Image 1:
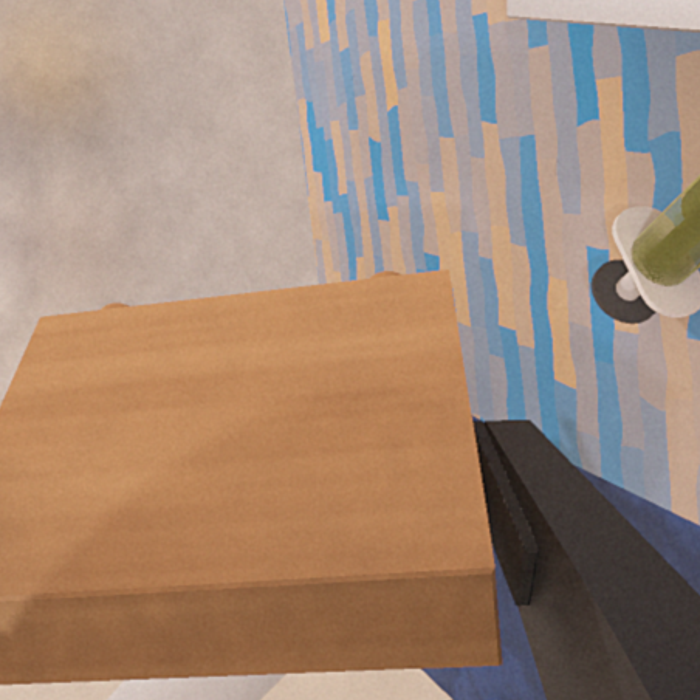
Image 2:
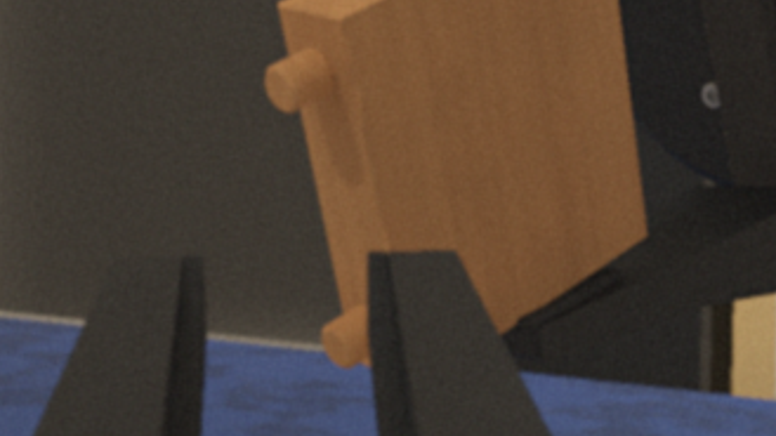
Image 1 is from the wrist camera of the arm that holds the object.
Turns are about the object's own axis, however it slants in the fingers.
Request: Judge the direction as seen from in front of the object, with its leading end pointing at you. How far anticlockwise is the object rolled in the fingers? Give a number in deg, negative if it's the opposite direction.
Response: -11
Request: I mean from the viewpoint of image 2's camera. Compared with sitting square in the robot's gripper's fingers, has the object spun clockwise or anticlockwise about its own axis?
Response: Clockwise
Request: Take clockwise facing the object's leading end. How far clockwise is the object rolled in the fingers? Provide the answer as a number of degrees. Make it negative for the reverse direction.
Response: 11
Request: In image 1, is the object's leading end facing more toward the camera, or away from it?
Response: Away
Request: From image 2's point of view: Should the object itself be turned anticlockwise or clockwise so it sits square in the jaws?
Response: Anticlockwise
